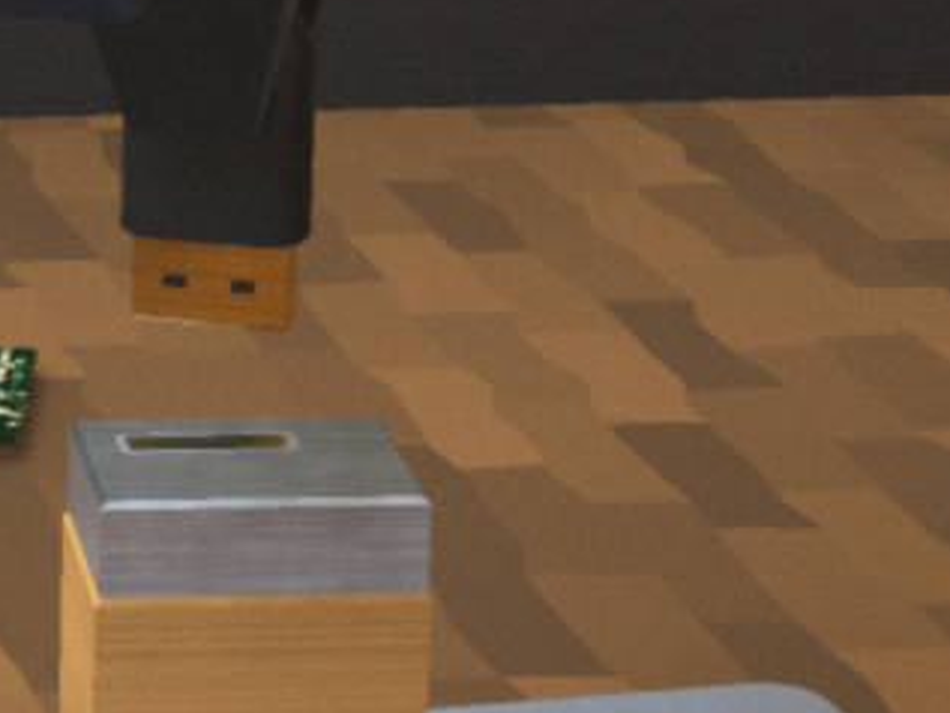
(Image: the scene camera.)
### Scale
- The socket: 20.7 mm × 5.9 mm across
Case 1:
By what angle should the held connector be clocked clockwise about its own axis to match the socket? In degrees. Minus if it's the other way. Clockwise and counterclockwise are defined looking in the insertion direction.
-23
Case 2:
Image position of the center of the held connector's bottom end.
(212, 319)
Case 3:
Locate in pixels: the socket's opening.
(207, 442)
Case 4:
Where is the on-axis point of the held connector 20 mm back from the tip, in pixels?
(217, 163)
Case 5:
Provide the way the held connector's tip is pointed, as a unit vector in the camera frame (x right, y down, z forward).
[-0.01, 0.94, 0.33]
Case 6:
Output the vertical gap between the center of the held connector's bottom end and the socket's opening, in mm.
16.5 mm
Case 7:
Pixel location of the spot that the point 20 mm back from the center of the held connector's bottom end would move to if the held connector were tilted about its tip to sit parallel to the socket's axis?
(217, 163)
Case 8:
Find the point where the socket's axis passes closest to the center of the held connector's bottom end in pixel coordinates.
(211, 317)
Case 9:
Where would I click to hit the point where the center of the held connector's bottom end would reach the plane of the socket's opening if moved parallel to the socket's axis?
(209, 444)
